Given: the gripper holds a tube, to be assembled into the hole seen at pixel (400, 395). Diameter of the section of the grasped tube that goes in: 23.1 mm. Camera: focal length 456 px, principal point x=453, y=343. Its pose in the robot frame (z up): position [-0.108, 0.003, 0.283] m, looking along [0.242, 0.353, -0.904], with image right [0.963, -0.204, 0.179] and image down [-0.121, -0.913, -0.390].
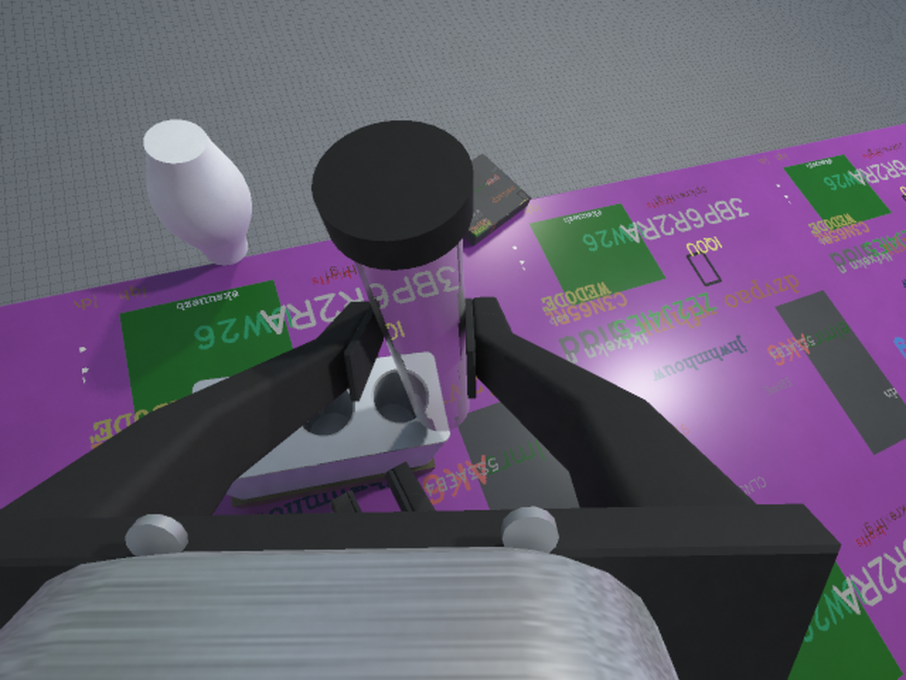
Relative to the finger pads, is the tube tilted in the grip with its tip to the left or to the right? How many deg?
0.0°
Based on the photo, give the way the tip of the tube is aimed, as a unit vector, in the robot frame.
[0.21, -0.09, -0.97]
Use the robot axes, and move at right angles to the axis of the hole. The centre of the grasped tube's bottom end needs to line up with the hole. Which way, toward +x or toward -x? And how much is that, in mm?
-x, 14.5 mm
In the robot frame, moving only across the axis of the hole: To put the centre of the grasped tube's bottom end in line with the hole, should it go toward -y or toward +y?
+y
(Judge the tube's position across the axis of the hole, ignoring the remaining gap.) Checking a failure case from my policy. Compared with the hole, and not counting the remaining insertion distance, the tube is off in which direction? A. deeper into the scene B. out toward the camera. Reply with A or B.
B
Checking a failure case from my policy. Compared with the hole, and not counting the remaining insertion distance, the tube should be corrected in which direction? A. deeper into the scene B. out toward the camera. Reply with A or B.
A
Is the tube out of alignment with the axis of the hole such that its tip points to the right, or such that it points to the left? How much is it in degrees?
right, 12.9°
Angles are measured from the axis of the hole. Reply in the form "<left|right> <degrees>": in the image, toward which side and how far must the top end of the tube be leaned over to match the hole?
right 12.9
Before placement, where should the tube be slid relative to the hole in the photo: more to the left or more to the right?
It should be slid more to the left.
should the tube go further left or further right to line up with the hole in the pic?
further left
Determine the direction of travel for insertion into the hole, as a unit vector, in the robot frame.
[0.00, 0.00, -1.00]
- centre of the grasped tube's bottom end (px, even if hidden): x=441, y=404
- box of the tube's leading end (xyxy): [416, 381, 466, 429]
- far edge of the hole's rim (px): x=410, y=372
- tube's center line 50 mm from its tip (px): x=430, y=355
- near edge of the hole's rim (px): x=390, y=420
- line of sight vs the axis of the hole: 17.0°
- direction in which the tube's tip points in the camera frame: [0.04, 0.44, 0.90]
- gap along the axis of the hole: 13.8 mm
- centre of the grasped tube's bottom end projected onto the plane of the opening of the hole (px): x=436, y=413
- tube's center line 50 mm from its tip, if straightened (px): x=466, y=362
